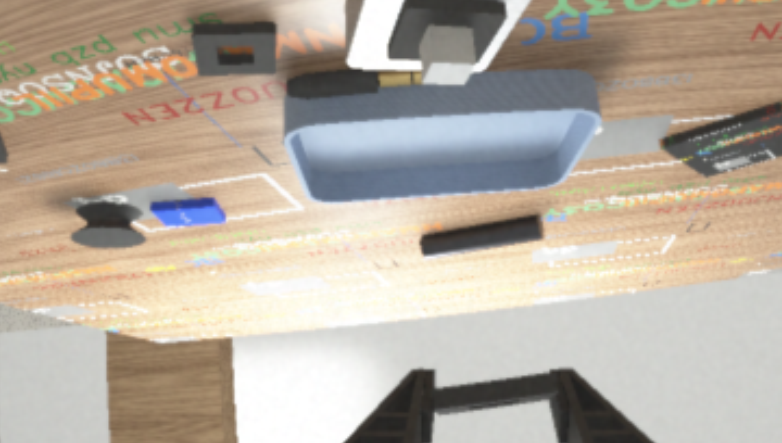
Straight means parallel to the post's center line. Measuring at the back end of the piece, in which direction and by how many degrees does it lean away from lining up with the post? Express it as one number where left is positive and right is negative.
-2.2°
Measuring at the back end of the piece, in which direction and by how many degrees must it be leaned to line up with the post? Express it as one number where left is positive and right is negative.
+2.2°
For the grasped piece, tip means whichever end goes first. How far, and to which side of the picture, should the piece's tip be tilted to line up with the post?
2.2° to the right
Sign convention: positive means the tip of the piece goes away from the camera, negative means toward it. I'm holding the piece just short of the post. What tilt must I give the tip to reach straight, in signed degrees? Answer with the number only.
-2.2
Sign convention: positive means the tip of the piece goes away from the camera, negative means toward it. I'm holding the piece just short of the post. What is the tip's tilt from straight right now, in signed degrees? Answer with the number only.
2.2
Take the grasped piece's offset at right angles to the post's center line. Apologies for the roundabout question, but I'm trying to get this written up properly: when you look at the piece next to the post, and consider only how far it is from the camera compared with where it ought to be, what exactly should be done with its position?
Move it farther from the camera
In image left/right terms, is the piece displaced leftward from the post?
No
